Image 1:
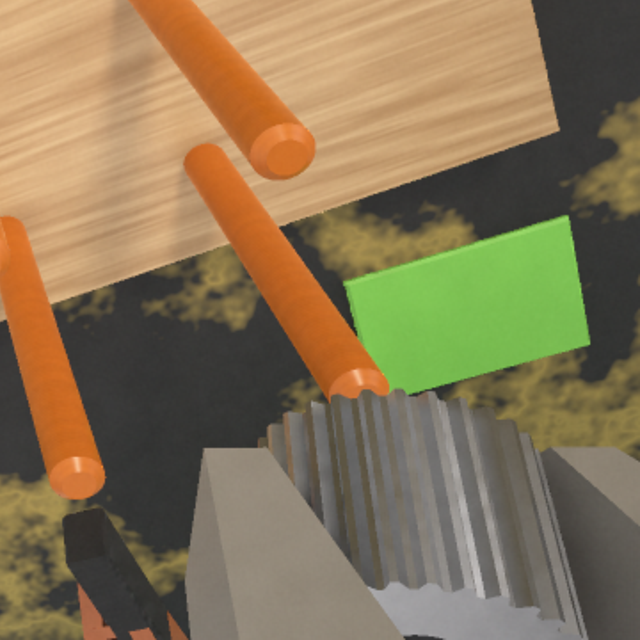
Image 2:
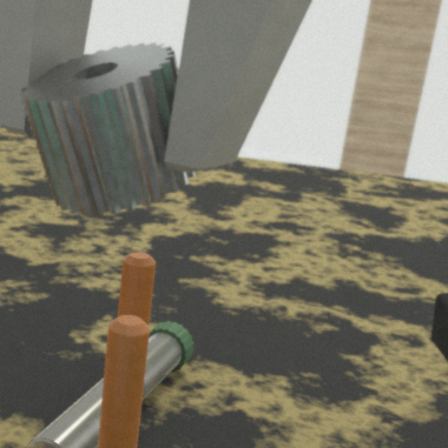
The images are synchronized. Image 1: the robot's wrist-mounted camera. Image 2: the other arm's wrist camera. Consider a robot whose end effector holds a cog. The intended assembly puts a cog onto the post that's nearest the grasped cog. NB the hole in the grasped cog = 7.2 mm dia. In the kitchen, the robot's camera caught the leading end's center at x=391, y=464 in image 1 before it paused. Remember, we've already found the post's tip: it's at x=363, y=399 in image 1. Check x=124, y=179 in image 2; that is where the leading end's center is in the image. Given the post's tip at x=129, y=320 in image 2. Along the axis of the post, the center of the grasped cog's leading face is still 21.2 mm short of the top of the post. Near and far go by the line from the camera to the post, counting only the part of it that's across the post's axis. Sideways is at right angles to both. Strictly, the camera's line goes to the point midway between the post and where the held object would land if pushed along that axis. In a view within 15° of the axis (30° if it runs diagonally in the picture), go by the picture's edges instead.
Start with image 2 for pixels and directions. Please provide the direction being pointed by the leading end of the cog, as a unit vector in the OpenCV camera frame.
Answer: [0.27, 0.84, 0.47]
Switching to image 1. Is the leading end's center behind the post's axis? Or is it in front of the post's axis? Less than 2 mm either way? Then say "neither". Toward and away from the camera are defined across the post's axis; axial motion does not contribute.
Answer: In front
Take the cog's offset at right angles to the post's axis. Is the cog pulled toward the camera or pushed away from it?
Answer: pulled
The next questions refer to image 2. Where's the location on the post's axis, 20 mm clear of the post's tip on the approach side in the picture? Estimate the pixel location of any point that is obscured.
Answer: x=141, y=203
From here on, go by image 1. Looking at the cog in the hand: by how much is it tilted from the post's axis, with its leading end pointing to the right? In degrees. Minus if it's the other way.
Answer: 20
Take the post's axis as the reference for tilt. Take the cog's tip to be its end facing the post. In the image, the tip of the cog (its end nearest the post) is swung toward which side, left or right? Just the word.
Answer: right
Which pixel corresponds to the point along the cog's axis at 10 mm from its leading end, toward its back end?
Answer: x=406, y=557
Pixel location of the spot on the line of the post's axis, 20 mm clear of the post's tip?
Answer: x=444, y=520
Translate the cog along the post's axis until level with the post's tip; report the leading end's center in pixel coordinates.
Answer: x=311, y=340
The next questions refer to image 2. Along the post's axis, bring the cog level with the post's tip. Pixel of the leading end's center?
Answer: x=114, y=295
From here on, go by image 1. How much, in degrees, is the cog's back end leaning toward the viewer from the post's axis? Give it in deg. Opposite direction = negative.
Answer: -9
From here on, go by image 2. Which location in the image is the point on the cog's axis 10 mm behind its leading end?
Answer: x=110, y=124
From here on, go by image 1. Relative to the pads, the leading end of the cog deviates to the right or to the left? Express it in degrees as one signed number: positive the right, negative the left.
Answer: 13
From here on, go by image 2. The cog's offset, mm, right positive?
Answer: -3.1 mm
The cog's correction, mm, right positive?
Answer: 3.1 mm
